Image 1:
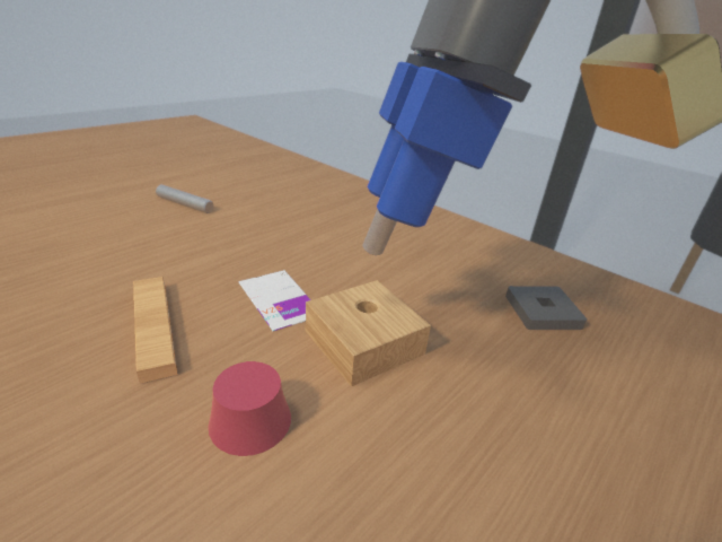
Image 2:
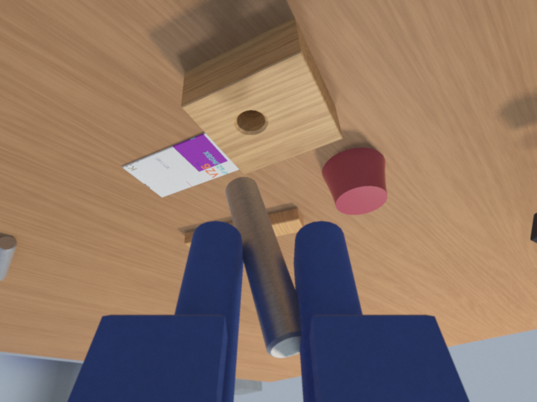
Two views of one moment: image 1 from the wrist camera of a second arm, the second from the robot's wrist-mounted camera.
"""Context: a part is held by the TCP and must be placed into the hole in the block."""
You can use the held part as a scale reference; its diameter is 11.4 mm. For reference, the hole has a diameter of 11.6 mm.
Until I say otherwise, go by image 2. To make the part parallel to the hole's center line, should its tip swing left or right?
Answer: Right
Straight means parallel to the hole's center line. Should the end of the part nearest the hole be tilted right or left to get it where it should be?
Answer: right
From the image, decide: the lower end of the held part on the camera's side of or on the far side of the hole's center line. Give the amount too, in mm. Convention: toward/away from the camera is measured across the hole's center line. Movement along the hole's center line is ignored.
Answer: 0.6 mm to the camera's side
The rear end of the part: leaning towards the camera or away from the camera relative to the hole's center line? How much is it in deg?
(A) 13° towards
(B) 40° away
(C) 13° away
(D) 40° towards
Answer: A
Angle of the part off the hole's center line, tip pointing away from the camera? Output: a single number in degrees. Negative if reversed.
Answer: 13
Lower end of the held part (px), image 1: (372, 249)
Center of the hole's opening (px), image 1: (367, 305)
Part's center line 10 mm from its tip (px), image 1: (379, 234)
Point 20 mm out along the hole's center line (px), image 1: (370, 274)
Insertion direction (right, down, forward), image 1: [-0.07, 0.85, 0.52]
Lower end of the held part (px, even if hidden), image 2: (241, 188)
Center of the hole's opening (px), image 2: (251, 122)
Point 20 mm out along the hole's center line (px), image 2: (253, 161)
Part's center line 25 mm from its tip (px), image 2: (257, 240)
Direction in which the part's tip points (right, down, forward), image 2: [-0.25, -0.66, 0.71]
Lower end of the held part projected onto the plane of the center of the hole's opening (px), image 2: (239, 122)
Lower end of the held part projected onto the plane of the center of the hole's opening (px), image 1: (367, 300)
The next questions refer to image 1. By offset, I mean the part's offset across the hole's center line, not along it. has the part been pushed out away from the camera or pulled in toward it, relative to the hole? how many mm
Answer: pushed out away from the camera, 4.7 mm
